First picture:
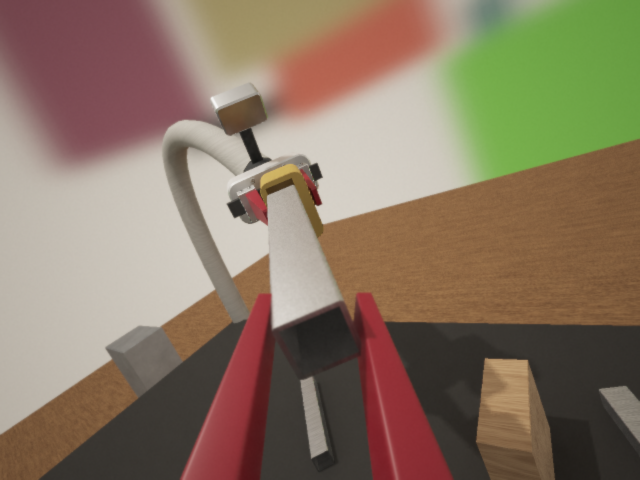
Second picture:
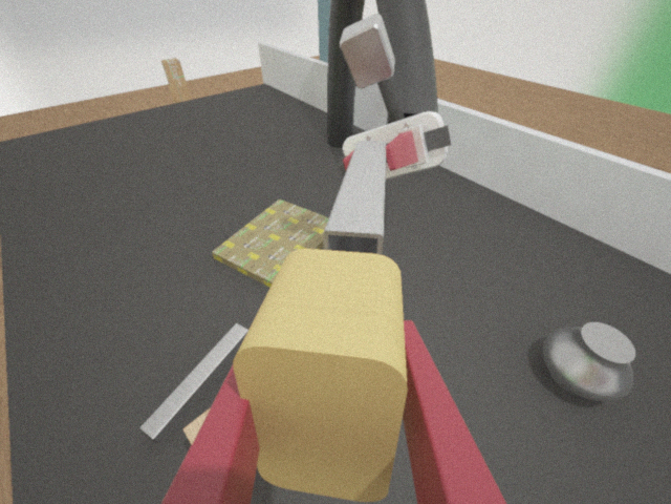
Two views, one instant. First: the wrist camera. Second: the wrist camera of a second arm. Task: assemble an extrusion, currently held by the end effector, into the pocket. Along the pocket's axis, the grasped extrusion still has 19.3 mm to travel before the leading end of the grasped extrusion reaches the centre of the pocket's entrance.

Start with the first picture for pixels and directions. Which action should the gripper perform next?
It's lined up and straight, so guide it straight in.

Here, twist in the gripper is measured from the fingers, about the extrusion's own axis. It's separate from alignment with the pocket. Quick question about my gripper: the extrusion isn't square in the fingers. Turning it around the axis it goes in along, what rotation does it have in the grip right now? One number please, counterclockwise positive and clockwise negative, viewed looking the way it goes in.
20.7°

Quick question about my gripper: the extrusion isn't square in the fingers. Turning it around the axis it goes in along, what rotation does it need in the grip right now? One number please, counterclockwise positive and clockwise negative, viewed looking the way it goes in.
-20.7°
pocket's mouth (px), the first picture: [284, 196]
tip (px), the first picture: [286, 203]
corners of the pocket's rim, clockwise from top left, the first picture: [265, 189], [291, 178], [302, 203], [276, 214]
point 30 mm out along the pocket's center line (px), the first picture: [287, 208]
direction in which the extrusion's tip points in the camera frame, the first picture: [-0.16, -0.37, 0.92]
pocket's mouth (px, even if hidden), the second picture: [346, 292]
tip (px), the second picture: [352, 257]
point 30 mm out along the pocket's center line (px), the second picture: [355, 242]
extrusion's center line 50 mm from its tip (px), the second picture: [362, 201]
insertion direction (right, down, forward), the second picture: [-0.15, 0.51, -0.85]
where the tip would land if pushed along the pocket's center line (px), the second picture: [345, 292]
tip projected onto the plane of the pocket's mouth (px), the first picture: [284, 196]
